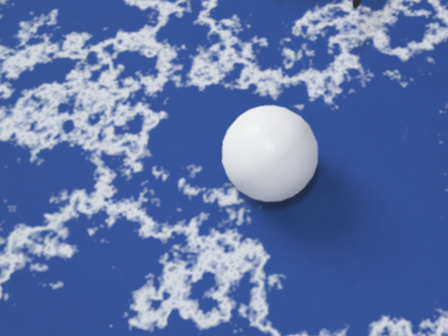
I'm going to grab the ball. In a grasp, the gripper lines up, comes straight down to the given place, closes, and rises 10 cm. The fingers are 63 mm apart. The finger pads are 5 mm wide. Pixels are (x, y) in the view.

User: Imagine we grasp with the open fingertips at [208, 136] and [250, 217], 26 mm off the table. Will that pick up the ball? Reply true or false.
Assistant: false
